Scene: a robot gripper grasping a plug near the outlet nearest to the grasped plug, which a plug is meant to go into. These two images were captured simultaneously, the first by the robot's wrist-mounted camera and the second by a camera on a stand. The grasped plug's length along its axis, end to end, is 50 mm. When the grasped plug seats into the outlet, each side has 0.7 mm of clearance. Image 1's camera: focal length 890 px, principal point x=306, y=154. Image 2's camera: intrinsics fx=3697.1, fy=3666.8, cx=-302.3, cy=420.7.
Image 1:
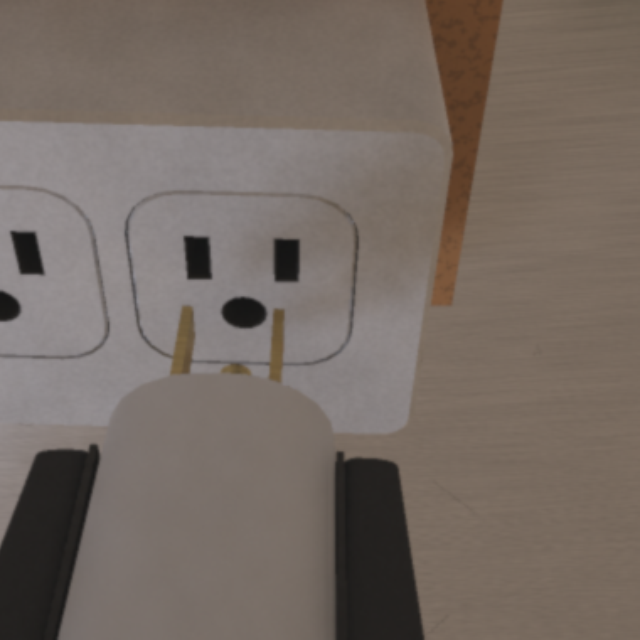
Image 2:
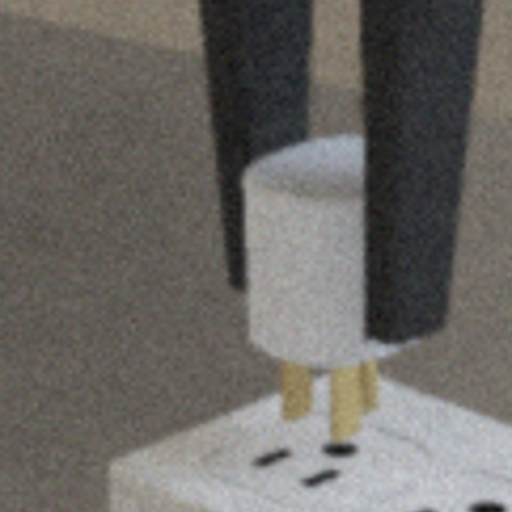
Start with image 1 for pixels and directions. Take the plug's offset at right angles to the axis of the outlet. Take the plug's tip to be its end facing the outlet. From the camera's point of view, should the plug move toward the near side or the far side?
Toward the near side.

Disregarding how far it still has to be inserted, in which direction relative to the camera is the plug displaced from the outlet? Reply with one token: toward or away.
away
